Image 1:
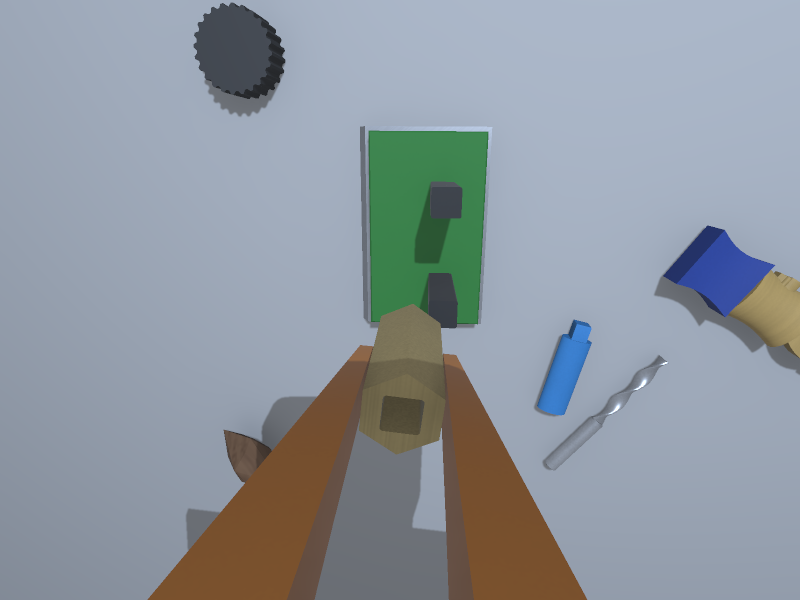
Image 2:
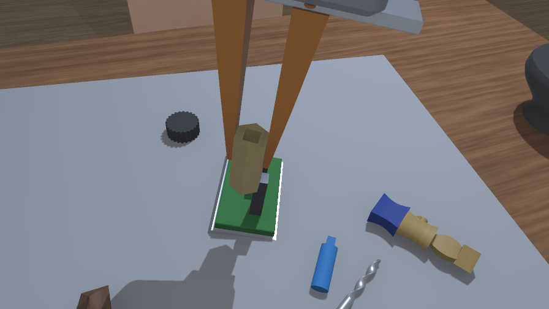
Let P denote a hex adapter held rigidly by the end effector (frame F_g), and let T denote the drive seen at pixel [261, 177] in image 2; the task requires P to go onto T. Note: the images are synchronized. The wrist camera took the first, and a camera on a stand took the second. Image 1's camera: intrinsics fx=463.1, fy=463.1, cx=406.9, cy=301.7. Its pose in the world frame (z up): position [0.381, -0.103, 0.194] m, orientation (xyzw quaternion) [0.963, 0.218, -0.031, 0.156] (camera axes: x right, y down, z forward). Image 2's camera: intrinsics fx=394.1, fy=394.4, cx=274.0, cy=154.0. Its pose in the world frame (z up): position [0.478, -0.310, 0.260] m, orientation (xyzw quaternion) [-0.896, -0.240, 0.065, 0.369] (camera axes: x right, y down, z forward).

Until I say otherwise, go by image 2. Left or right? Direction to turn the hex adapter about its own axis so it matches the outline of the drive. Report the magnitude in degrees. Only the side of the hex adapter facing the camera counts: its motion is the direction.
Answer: Right, 6.5°
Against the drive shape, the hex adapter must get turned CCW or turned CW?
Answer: CCW
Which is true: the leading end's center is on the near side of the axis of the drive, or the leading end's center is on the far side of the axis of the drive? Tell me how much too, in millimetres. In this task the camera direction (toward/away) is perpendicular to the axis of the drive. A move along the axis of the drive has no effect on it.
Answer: Near side, 7 mm
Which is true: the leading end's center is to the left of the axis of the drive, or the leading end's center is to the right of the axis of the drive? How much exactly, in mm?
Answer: Left, 11 mm
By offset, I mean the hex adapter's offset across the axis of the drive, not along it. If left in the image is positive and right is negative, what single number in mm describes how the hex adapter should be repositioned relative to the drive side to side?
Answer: -11 mm
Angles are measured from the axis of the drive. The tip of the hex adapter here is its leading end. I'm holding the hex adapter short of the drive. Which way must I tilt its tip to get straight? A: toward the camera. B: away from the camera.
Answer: A
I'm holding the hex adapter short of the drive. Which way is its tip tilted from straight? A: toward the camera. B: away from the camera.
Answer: B
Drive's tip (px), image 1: (442, 314)
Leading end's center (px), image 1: (408, 335)
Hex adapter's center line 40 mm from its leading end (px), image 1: (403, 399)
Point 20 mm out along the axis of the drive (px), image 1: (445, 336)
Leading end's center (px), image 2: (245, 182)
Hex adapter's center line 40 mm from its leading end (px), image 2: (250, 143)
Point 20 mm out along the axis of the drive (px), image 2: (265, 158)
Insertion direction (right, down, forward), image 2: [-0.15, 0.68, 0.72]
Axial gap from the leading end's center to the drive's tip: 1 mm
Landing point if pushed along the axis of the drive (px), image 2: (244, 182)
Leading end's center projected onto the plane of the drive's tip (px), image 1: (408, 334)
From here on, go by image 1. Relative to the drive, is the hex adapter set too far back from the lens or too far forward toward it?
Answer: Too far back from the lens, 7 mm.
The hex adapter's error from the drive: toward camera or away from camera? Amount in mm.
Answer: Away from camera, 7 mm.
